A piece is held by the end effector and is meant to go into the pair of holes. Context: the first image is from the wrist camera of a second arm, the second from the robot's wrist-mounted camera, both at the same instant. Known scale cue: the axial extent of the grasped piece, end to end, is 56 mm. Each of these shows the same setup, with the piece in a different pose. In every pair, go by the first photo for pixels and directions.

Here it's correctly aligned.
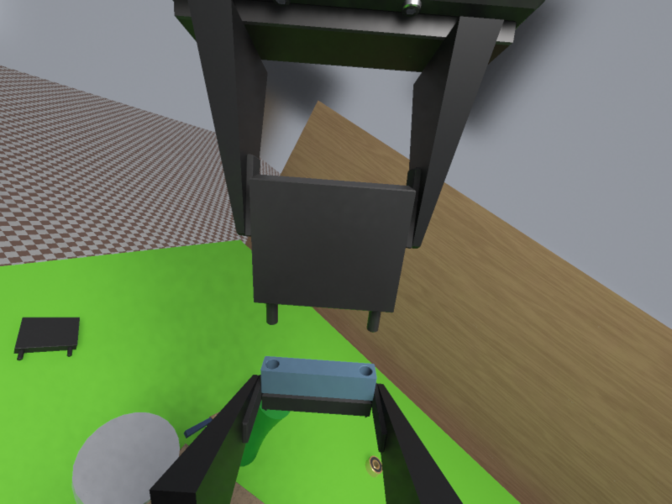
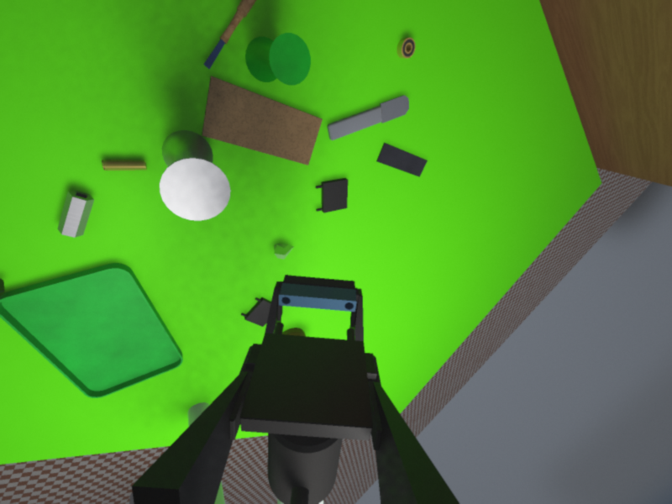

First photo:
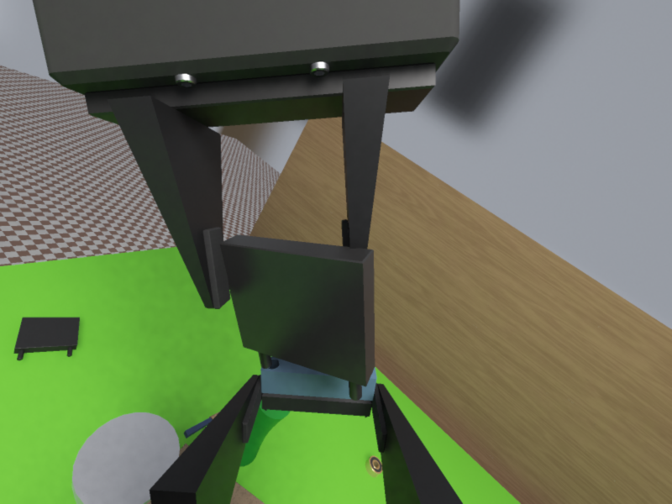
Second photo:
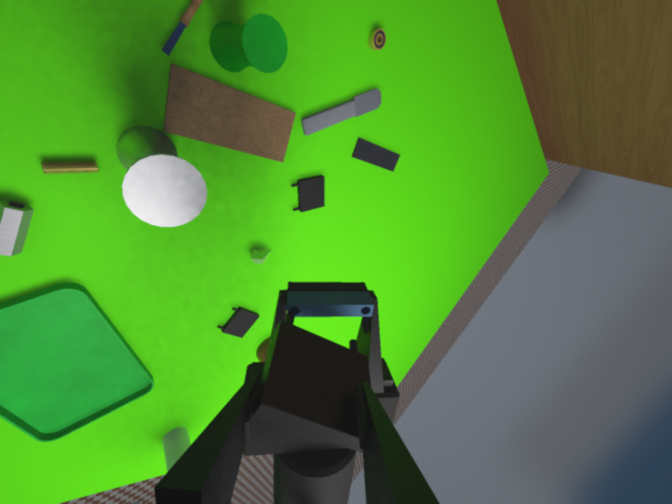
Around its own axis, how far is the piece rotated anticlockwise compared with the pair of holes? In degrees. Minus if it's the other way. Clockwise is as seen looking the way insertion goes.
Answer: -24

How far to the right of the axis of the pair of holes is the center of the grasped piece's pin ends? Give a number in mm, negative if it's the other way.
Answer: -4.2

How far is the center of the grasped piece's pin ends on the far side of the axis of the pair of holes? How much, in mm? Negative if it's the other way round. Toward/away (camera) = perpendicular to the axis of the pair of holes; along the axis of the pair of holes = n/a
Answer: -9.7

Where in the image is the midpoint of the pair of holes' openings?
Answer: (319, 367)

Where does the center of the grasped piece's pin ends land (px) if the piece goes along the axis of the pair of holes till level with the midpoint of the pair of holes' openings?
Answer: (307, 385)

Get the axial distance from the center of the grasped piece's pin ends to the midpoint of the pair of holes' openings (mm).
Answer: 2.8
